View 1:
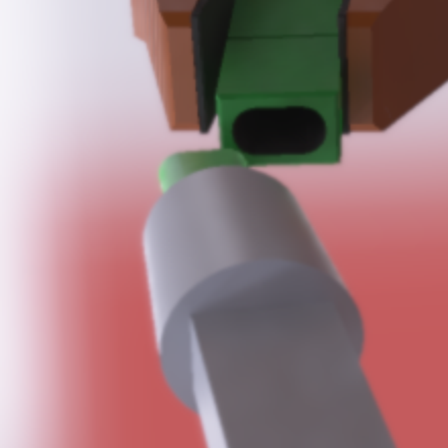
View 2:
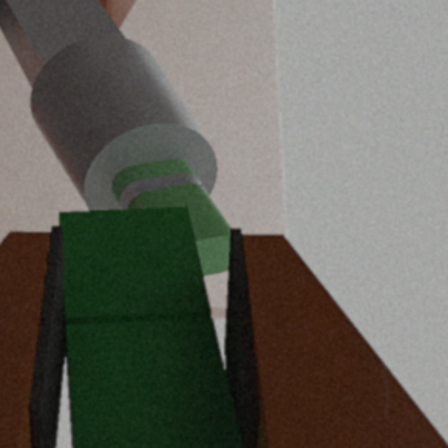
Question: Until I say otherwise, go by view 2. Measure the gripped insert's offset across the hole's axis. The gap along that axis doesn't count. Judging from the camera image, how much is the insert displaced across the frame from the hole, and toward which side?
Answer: 6.7 mm toward the right
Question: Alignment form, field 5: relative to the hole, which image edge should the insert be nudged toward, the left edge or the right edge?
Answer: Left edge
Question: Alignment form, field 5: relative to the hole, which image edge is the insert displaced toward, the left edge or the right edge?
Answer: Right edge
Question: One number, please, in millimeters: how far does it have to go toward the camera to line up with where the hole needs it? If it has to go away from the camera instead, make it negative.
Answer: +4.4 mm
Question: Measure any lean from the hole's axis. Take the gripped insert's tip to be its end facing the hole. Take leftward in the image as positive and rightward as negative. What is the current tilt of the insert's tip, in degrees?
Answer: -11.8°
